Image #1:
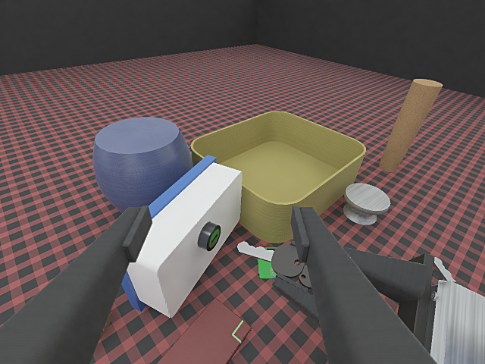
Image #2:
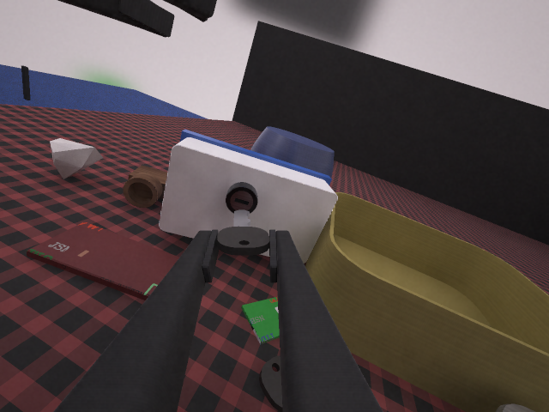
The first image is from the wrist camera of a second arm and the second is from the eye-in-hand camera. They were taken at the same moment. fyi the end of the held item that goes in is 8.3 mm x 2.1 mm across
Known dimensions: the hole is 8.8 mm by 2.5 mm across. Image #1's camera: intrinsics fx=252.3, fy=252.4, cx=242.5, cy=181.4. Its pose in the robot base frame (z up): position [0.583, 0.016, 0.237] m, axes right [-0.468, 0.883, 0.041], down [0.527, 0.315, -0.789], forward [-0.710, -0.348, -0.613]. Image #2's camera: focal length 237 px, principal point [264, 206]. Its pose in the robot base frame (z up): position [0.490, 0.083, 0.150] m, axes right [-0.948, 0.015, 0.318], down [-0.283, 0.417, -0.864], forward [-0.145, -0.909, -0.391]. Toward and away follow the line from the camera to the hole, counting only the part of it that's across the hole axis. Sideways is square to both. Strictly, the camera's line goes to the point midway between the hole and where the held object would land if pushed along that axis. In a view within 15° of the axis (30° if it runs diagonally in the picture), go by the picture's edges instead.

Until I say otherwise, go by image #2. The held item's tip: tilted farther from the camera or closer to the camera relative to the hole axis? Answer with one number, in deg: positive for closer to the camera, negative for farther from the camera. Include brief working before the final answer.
If it were straight, the held item would be seen about 27° from end-on
It's seen about 18° from end-on
Its back end leans 27 - 18 = 9° closer to the camera, so its tip points farther from the camera
Answer: -9
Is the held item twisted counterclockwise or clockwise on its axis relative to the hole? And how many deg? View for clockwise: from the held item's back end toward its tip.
15 degrees counterclockwise
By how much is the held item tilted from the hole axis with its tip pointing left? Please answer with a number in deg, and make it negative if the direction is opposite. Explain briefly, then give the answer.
Tip at [241, 211]
30 mm back along its center line: [243, 233]
If it were straight, that would be at [239, 242]
The difference has a component of 3.1 px right
At about 2.32 px/mm, that's 3.1 / 2.32 = 1.3 mm
Its back end leans asin(1.3 / 30) = 2° that way, so its tip points left
Answer: 2
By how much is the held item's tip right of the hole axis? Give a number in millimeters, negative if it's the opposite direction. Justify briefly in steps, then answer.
Tip at [241, 211], hole at [241, 201]
Gap along the axis ≈ 19.3 mm
Pushed straight in, it lands at [242, 197]
Its miss has a component of 0.9 px right
Scale that way ≈ 1.61 px/mm
Offset = 0.9 / 1.61 = 0.6 mm
Answer: 0.6
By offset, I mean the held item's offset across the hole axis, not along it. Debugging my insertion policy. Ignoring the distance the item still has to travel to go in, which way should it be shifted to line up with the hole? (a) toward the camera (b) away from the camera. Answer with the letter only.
b
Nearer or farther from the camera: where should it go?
farther
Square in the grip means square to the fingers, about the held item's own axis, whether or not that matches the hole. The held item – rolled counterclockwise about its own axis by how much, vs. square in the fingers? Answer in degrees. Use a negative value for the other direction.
-3
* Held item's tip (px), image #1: [238, 245]
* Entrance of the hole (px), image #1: [214, 238]
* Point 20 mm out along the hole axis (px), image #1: [238, 248]
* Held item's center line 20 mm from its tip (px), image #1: [264, 253]
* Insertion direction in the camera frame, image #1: [-0.90, -0.30, 0.32]
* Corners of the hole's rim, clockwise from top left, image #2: [235, 197], [249, 201], [247, 205], [234, 201]
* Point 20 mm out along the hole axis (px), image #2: [240, 216]
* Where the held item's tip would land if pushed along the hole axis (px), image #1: [214, 235]
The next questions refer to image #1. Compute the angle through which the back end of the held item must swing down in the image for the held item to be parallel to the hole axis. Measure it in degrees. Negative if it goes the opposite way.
6
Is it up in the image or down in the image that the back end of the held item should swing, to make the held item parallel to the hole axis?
Down
